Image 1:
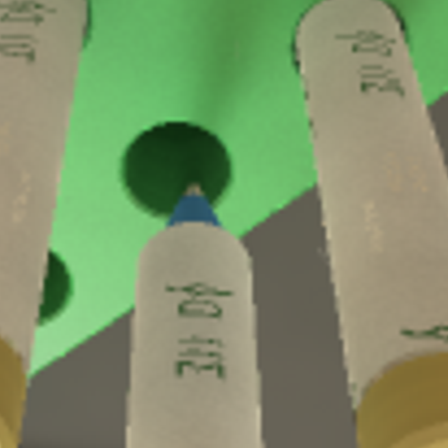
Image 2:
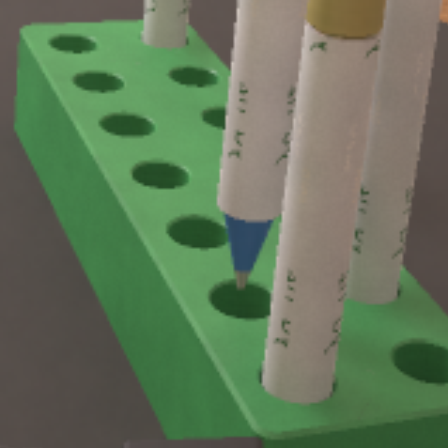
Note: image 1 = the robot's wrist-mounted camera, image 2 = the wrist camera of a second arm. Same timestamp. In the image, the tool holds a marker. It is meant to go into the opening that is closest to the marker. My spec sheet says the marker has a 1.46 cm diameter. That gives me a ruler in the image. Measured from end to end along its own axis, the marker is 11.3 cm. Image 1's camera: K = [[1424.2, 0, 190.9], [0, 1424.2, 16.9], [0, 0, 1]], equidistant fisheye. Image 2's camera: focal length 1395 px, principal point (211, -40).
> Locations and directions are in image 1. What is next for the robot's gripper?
Move the marker 2 mm left. Then guide it straight in.
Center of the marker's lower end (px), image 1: (193, 188)
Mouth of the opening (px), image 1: (177, 171)
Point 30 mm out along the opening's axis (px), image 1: (174, 290)
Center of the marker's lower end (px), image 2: (240, 287)
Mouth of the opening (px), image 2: (244, 298)
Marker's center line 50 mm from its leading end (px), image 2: (264, 82)
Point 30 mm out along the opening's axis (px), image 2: (257, 179)
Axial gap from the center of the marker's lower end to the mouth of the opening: 4 mm
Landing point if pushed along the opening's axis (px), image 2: (239, 303)
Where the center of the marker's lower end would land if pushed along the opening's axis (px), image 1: (193, 174)

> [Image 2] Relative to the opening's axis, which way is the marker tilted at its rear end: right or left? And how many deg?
0.0 deg
